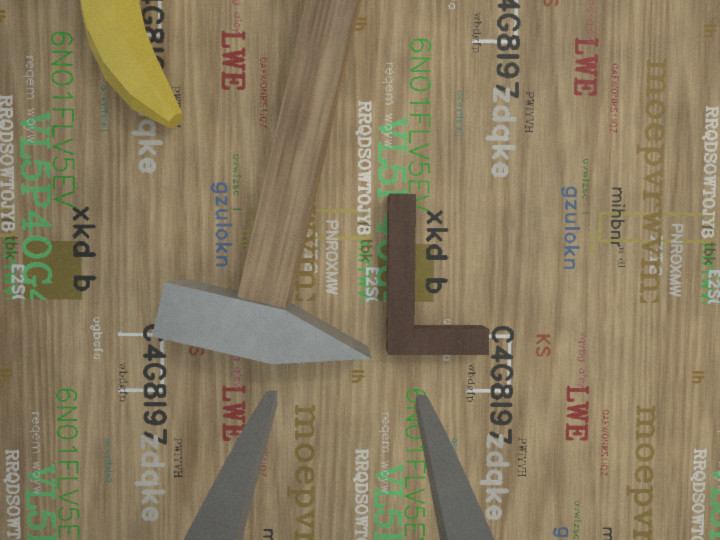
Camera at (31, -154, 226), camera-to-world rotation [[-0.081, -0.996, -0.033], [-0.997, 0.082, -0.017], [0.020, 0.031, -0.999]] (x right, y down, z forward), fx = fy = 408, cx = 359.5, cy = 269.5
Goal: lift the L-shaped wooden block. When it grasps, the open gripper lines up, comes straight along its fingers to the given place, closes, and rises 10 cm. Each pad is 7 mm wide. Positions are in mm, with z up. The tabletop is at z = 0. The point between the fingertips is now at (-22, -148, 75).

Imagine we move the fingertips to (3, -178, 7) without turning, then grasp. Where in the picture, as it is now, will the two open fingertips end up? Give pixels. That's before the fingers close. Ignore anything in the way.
(353, 302) and (449, 305)

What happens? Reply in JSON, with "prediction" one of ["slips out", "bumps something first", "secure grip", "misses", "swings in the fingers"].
{"prediction": "secure grip"}
